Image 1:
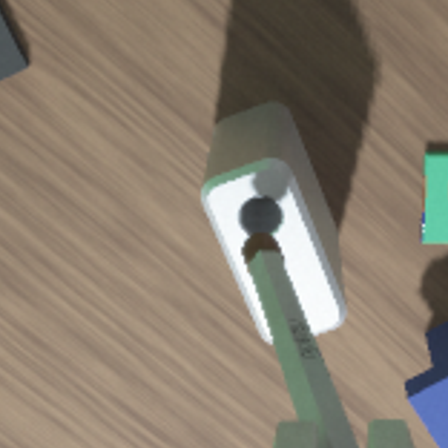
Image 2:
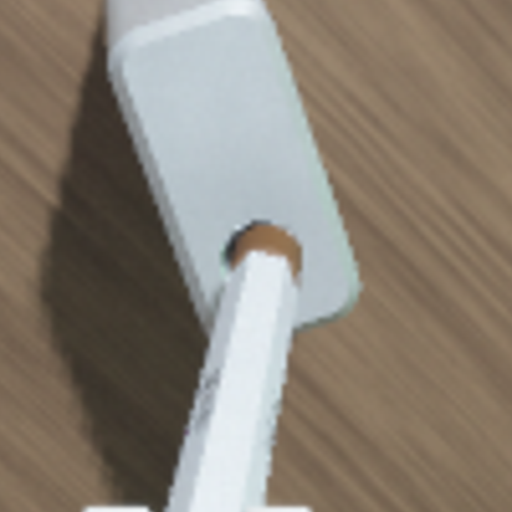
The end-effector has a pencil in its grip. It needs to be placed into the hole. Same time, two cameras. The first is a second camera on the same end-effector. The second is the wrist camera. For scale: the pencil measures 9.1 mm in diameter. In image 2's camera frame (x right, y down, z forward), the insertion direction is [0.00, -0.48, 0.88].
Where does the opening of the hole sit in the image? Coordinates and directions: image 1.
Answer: [260, 216]

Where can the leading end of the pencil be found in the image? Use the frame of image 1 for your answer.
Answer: [260, 248]

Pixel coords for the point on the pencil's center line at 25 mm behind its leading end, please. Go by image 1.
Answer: [276, 292]

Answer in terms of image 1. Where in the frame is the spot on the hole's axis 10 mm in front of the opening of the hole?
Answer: [260, 232]

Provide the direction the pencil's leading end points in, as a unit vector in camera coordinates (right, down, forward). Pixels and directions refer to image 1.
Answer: [-0.15, -0.51, 0.85]

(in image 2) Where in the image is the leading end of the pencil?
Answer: [268, 254]

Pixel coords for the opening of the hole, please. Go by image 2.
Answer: [260, 259]

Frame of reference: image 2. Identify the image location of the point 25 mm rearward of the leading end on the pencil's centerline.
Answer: [254, 321]

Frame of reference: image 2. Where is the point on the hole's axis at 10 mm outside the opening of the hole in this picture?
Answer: [267, 282]

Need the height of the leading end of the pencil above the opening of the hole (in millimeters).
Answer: 10

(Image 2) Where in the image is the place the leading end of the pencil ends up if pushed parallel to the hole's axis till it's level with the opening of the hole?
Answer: [262, 231]

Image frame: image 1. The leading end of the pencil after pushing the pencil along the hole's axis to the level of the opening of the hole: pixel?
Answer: [260, 232]

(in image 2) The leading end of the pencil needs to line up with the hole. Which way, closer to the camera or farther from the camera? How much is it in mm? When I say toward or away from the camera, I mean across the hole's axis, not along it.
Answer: 4 mm farther

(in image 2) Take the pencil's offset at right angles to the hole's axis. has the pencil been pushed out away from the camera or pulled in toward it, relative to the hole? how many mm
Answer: pulled in toward the camera, 4 mm

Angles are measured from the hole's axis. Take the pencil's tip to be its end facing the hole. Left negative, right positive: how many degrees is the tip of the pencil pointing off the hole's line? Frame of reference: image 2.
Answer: 9°

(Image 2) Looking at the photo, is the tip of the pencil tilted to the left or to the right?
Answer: To the right.

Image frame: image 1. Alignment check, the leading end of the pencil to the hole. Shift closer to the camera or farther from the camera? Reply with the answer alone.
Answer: closer

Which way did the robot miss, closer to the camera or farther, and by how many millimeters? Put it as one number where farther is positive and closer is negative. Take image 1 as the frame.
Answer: +4 mm

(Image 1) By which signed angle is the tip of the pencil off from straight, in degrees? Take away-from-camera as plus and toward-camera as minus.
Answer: +2°
